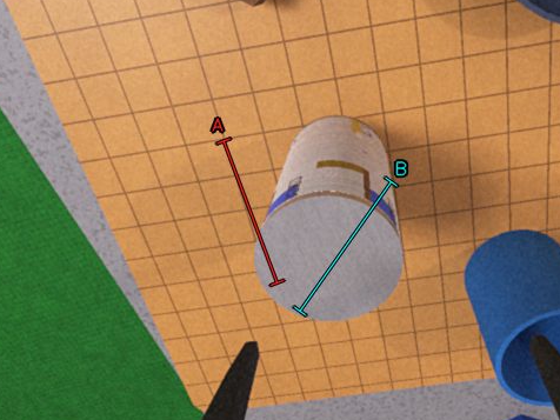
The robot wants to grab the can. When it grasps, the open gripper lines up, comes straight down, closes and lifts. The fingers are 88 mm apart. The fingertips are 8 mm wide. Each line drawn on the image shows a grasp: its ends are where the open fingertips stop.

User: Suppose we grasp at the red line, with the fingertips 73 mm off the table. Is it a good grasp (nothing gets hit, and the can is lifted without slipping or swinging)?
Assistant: No
